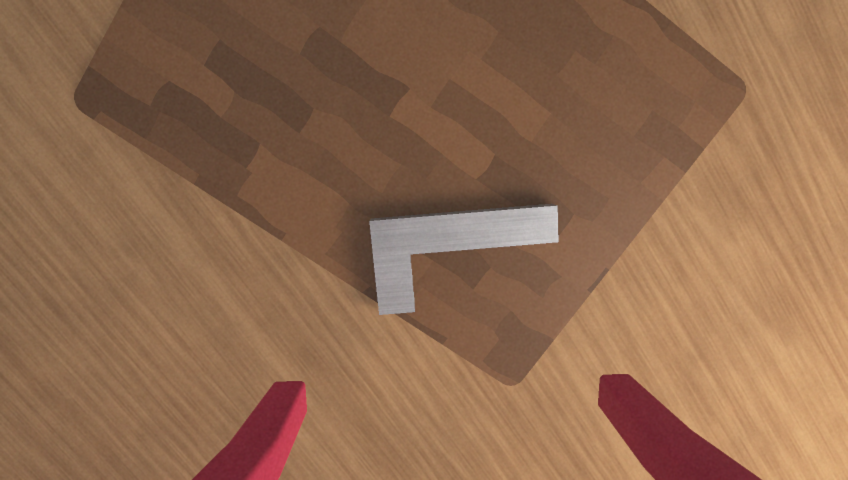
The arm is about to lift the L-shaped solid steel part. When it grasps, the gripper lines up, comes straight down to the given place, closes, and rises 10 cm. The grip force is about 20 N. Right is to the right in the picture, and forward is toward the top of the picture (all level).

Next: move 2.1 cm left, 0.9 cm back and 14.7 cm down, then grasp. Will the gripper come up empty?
Yes.

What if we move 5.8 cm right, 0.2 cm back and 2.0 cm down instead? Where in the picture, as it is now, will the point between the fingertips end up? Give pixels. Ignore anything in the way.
[625, 365]

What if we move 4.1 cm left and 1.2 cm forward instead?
[301, 357]
